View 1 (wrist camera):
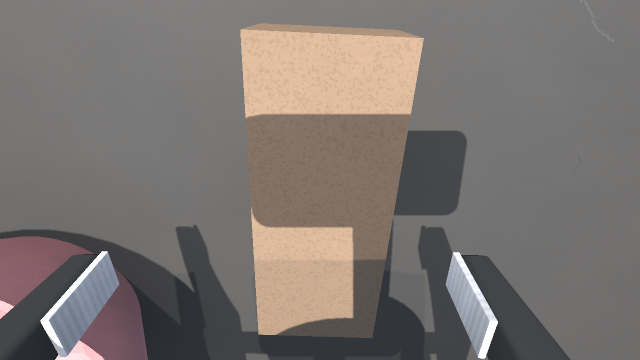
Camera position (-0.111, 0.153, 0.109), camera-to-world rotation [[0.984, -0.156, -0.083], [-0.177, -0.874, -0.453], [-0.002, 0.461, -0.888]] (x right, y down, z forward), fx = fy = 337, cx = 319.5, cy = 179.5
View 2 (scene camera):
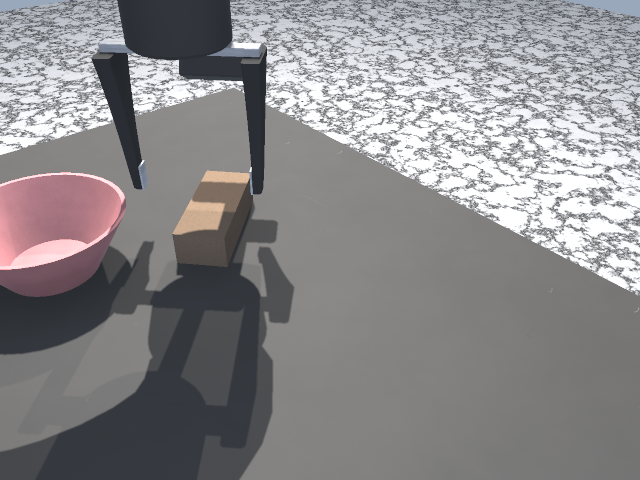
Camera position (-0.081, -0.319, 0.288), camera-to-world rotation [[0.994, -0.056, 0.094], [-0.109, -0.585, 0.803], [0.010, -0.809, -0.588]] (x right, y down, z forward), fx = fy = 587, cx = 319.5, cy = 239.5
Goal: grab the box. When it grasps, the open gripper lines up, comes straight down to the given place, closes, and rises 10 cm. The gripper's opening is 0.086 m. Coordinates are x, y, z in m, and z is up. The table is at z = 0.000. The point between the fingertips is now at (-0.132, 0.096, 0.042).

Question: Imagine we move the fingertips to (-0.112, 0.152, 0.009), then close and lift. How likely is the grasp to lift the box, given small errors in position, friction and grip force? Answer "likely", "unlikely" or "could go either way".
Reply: could go either way
